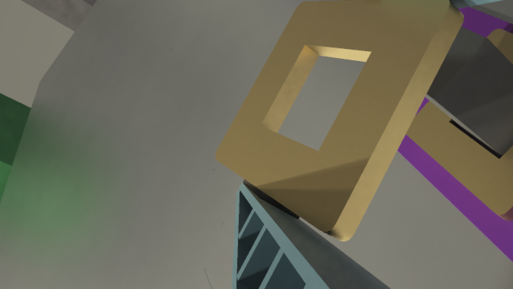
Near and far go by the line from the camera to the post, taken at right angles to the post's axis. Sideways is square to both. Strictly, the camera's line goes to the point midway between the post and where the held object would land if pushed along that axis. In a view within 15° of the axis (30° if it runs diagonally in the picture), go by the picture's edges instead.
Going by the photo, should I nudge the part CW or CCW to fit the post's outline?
Nudge it 20° CW.

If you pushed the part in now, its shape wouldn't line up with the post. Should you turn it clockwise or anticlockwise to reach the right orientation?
Turn it clockwise.

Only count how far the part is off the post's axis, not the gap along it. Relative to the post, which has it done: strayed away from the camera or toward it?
toward

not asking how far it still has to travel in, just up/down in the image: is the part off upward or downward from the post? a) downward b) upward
a

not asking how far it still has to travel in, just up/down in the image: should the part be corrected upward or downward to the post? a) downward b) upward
b

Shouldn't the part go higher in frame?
Yes
